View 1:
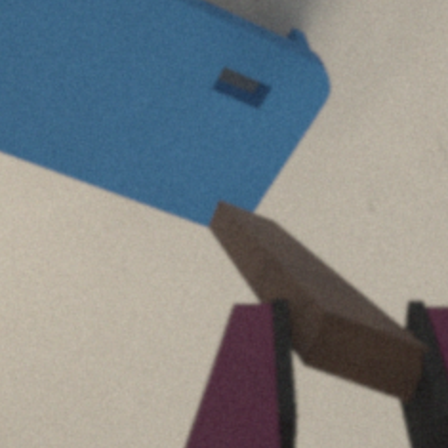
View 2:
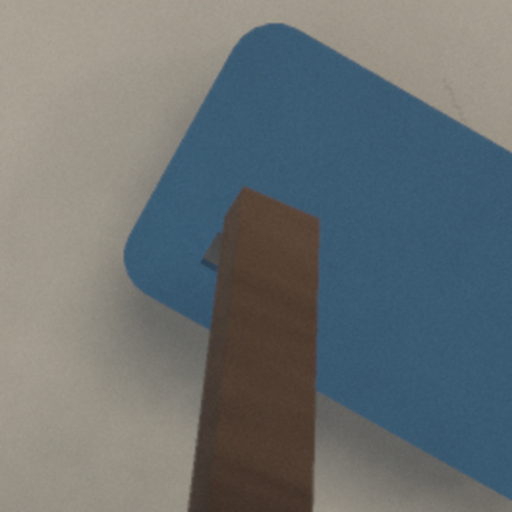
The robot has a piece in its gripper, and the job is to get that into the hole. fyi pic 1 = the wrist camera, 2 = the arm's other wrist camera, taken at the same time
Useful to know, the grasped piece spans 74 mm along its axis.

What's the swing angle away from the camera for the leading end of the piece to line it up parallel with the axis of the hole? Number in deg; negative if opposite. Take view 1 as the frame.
-27
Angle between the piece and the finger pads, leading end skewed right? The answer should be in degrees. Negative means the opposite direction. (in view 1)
-8
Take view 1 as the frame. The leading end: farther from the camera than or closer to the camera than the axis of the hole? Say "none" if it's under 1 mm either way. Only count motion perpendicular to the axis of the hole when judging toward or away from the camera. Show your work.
Leading end at (241, 224), hole at (242, 88)
Gap along the axis ≈ 28.2 mm
Pushed straight in, it lands at (225, 136)
Its miss has a component of 44.0 px farther from the camera
Scale that way ≈ 4.41 px/mm
Offset = 44.0 / 4.41 = 10.0 mm
Answer: Farther
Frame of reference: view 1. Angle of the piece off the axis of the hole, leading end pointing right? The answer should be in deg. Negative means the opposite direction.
-8
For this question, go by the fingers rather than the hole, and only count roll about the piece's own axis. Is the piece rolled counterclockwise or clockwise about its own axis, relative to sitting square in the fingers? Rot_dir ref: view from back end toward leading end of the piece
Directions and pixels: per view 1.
Clockwise
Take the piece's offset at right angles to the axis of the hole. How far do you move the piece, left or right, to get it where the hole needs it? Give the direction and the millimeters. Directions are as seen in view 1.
5.0 mm right
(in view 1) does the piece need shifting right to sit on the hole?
yes
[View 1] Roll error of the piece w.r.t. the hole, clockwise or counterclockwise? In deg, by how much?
3° counterclockwise
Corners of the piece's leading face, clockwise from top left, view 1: (219, 199), (274, 220), (263, 248), (207, 227)
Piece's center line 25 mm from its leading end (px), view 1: (267, 251)
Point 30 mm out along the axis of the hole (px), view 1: (262, 177)
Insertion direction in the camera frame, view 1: [-0.10, -0.52, 0.85]
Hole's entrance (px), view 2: (239, 264)
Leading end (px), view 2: (271, 217)
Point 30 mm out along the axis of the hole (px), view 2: (241, 306)
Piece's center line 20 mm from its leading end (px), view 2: (263, 326)
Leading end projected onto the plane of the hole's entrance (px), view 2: (265, 192)
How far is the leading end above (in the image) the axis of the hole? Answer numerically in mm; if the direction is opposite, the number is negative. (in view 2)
10.7
